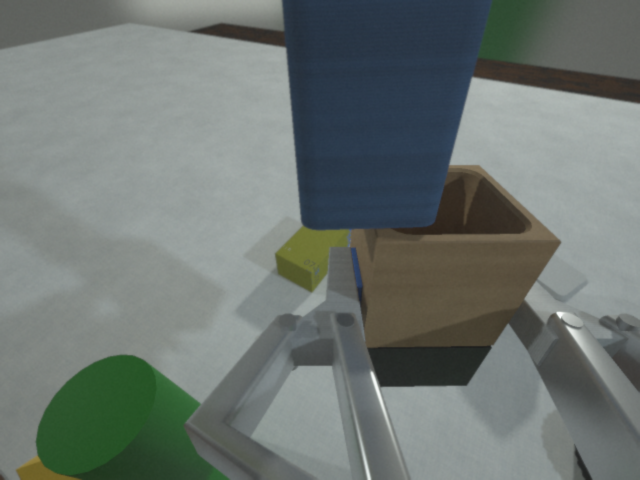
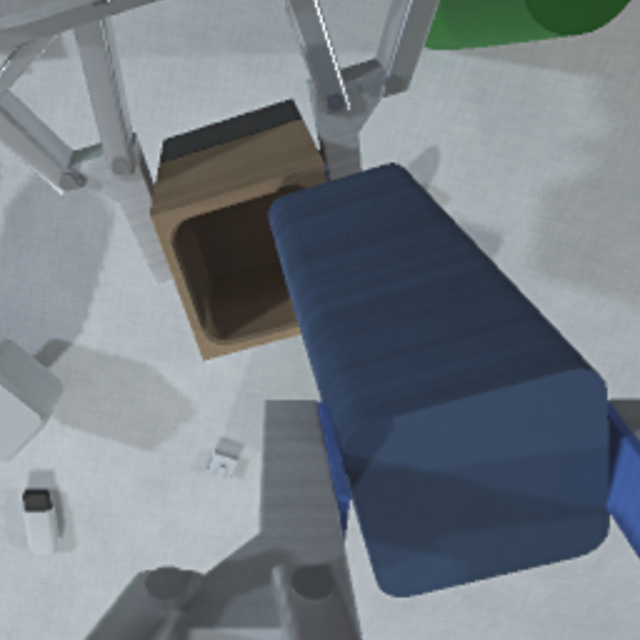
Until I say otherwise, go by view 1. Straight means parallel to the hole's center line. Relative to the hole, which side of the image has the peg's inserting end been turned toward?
Right

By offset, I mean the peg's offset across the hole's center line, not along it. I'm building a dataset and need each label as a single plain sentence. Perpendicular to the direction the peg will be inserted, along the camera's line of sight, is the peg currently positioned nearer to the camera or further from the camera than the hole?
It is positioned nearer to the camera.

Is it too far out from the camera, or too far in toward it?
Too far in toward the camera, 7 mm.

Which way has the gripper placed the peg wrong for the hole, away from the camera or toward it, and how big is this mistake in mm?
Toward the camera, 7 mm.

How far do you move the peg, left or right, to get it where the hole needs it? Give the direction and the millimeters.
22 mm right

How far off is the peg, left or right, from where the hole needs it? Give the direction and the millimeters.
22 mm left

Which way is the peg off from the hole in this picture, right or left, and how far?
Left, 22 mm

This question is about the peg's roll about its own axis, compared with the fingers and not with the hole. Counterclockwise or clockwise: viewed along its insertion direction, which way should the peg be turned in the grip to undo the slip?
It should be turned clockwise in the grip.

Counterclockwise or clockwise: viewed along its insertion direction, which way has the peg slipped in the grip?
It has slipped counterclockwise in the grip.
